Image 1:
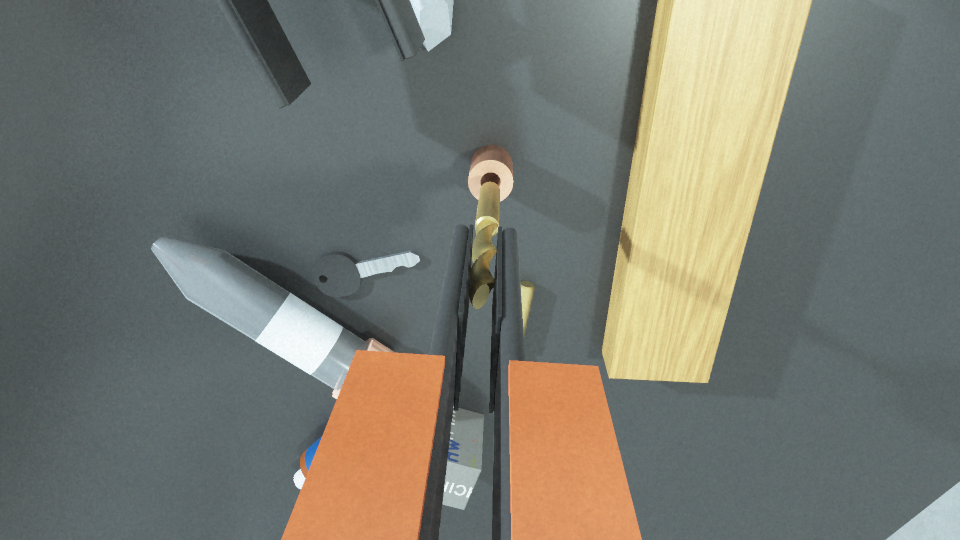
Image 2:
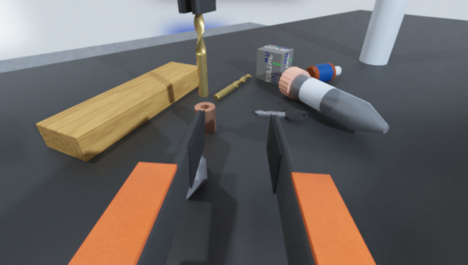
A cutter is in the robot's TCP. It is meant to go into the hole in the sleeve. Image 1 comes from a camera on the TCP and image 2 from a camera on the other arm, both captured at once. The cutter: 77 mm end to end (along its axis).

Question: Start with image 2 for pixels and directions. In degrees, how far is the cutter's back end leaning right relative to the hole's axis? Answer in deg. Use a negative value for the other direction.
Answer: 0
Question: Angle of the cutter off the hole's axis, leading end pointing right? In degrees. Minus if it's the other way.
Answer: 0
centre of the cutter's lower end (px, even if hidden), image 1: [490, 190]
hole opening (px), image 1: [490, 182]
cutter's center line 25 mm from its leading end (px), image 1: [487, 216]
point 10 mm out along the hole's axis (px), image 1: [490, 190]
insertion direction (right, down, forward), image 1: [0.04, -0.45, 0.89]
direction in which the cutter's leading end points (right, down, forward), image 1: [0.04, -0.45, 0.89]
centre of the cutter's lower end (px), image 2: [203, 95]
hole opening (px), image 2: [204, 106]
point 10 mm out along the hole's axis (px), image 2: [204, 95]
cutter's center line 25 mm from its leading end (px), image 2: [201, 65]
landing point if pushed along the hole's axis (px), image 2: [204, 106]
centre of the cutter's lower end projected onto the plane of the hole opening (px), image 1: [490, 181]
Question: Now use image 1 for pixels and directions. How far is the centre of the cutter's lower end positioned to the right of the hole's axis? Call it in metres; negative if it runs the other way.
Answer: 0.000
